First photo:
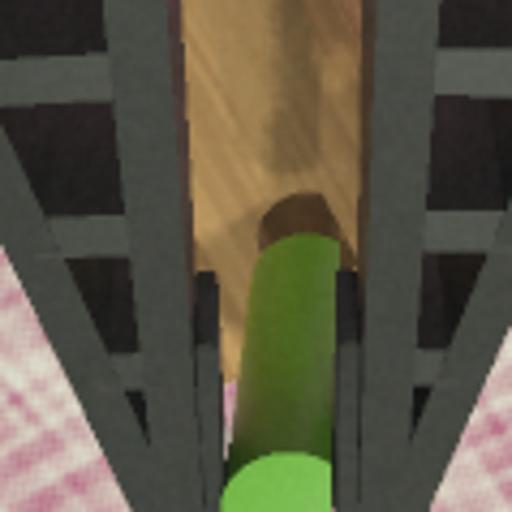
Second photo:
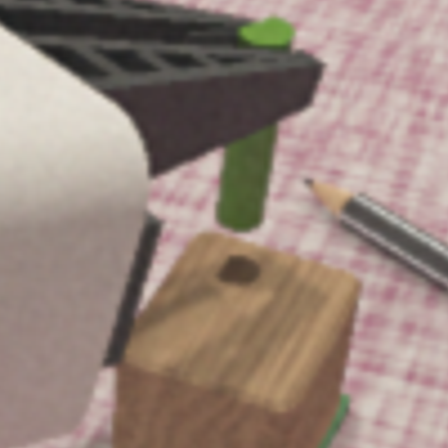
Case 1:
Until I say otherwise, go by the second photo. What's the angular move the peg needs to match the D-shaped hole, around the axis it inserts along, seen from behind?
26 degrees counterclockwise
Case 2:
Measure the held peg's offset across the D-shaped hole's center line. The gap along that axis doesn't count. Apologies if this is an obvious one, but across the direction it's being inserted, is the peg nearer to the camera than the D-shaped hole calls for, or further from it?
nearer
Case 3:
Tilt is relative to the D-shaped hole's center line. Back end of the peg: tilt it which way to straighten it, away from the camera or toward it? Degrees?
Away from the camera, 2°
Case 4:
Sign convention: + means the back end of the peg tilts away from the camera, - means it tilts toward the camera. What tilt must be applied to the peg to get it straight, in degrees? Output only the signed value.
+2
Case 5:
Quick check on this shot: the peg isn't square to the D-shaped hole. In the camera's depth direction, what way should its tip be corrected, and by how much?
Toward the camera, 2°
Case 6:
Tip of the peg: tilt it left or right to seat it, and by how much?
Right by 2°
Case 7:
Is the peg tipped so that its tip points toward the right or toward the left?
Its tip points toward the left.
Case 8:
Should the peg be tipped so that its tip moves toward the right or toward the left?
Its tip should move toward the right.
